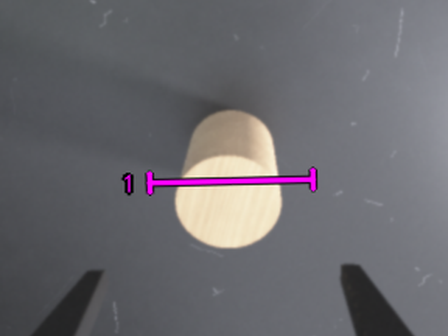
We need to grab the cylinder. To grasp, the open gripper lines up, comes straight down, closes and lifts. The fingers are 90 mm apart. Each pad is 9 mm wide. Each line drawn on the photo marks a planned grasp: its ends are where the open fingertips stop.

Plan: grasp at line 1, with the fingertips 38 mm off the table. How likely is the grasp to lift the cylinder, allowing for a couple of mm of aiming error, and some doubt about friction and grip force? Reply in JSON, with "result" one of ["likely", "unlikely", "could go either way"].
{"result": "likely"}
